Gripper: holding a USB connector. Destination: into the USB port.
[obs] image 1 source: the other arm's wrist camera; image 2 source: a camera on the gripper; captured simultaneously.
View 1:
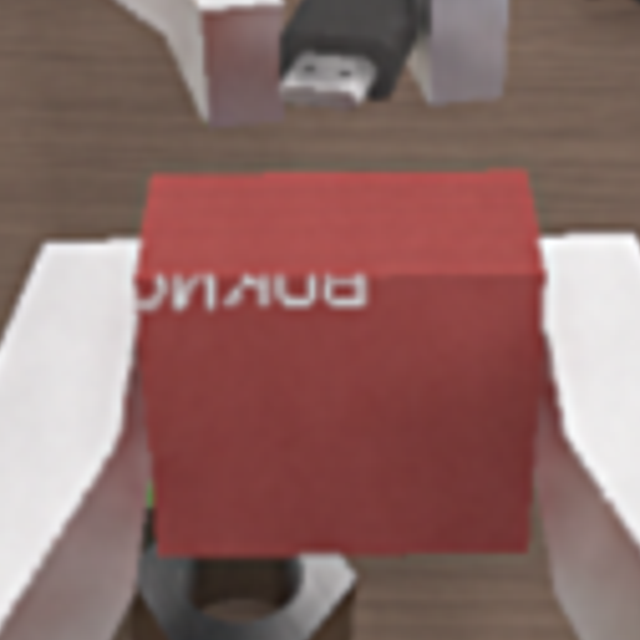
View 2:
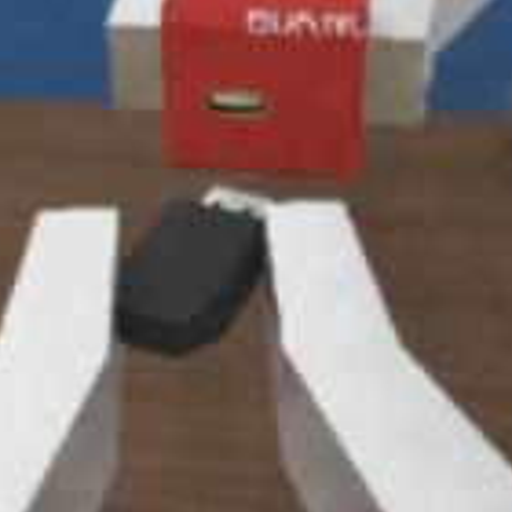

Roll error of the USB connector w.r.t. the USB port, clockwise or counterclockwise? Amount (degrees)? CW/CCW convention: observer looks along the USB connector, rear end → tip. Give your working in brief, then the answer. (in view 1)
Across its tip, its midline runs from (280, 92) to (359, 100)
Matched to the USB port, that would run from (280, 92) to (359, 100)
So it's rolled about 0°
Answer: 0 degrees
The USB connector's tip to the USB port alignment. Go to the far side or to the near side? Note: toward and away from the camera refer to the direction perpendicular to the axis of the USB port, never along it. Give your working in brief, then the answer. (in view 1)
View 1: tip at (319, 96), USB port at (381, 306)
View 2: tip at (242, 201), USB port at (235, 104)
Let g be the gap along the axis, d the offset away from view 1's camera, and s the offset to the right in view 1
s ≈ -5.3 mm
In view 1 it looks 21.2 mm out along the axis: 0.58 g - 0.81 d - 0.03 s = 21.2
In view 2 it looks 10.9 mm out along the axis: 0.49 g + 0.84 d + 0.22 s = 10.9
Solving: g = 31.0 mm, d = -3.7 mm
Answer: Far side
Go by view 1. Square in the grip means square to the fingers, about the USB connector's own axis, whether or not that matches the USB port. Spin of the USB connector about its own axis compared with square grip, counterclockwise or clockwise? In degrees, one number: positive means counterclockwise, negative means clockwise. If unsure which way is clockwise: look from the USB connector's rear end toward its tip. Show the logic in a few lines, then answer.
Across its tip, its midline runs from (280, 92) to (359, 100)
Square in the fingers, that would run from (280, 93) to (359, 100)
So it's rolled about 0°
Answer: 0
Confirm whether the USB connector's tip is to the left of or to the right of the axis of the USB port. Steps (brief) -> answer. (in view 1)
Tip at (319, 96), USB port at (381, 306)
Gap along the axis ≈ 30.8 mm
Pushed straight in, it lands at (317, 271)
Its miss has a component of 63.5 px left
Scale that way ≈ 11.97 px/mm
Offset = 63.5 / 11.97 = 5.3 mm
Answer: Left
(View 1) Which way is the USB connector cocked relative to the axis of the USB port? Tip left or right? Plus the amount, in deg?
Left, 14 degrees
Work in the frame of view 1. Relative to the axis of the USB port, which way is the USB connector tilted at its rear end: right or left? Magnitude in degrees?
Right, 14 degrees
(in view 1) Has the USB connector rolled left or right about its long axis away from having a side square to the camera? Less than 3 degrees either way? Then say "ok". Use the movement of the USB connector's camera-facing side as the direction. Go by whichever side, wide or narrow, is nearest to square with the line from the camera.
Left
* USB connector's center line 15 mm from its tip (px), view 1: (352, 34)
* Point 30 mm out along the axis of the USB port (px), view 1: (373, 132)
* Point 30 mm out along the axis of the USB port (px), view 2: (200, 219)
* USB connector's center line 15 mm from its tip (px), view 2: (191, 272)
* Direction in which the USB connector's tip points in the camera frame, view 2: [0.39, -0.46, 0.80]
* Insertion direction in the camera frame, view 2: [0.16, -0.48, 0.86]
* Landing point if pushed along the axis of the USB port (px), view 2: (272, 83)
